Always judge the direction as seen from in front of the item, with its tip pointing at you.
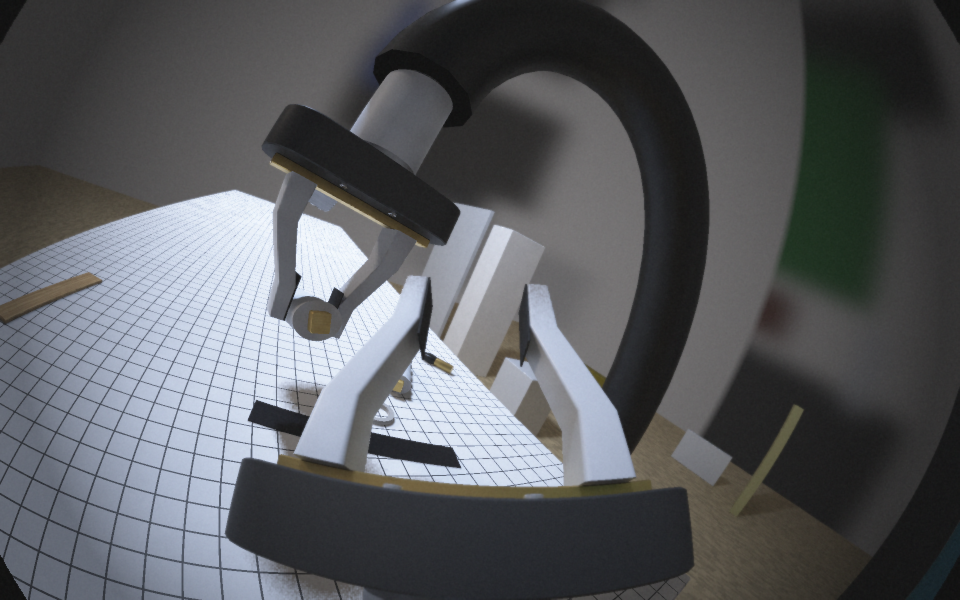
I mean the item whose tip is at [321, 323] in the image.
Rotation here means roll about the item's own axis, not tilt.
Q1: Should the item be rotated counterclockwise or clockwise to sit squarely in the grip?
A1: Clockwise
